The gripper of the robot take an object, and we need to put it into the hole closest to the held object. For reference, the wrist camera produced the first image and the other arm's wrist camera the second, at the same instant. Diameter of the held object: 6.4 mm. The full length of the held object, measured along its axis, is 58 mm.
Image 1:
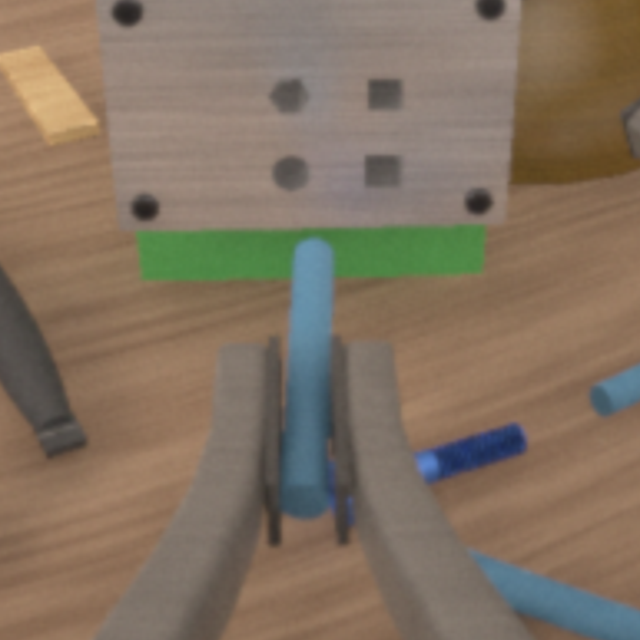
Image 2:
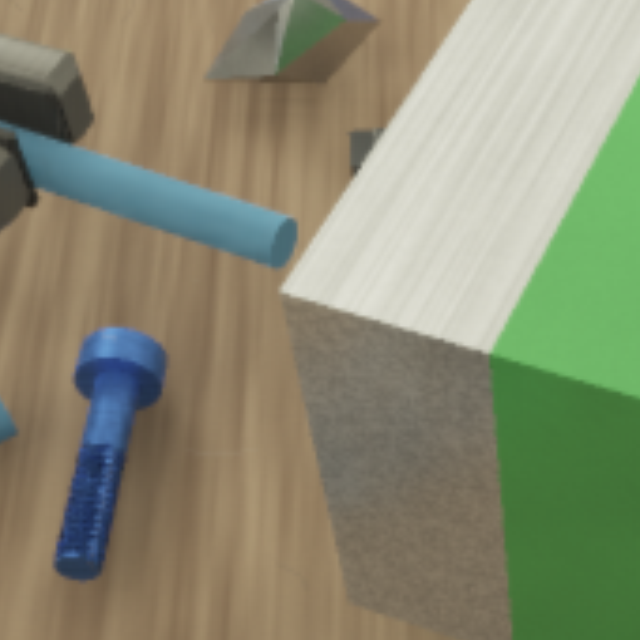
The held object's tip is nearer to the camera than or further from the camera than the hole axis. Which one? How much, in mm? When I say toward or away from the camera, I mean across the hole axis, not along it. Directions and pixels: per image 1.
1.9 mm further
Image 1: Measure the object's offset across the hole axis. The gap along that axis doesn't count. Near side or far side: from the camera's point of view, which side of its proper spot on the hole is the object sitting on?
Far side
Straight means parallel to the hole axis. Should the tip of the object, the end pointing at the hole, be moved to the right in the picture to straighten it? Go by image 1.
No
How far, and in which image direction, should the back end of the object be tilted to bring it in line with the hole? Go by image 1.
2° to the right
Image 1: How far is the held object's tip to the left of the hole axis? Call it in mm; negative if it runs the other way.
-3.6
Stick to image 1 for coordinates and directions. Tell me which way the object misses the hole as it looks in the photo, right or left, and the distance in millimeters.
Right, 3.6 millimeters
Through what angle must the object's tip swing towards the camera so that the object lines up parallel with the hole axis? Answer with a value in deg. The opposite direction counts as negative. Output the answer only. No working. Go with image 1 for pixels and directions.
1
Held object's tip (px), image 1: (313, 255)
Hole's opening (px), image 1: (291, 173)
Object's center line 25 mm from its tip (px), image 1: (310, 345)
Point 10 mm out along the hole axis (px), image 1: (291, 200)
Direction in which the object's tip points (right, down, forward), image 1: [0.03, -0.45, 0.89]
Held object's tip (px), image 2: (284, 243)
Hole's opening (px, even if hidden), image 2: (490, 266)
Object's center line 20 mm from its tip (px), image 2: (139, 195)
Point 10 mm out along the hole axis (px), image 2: (411, 244)
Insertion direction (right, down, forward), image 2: [0.94, 0.27, -0.22]
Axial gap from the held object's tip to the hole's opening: 25.0 mm
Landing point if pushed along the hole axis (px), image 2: (478, 299)
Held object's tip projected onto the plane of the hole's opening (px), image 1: (311, 182)
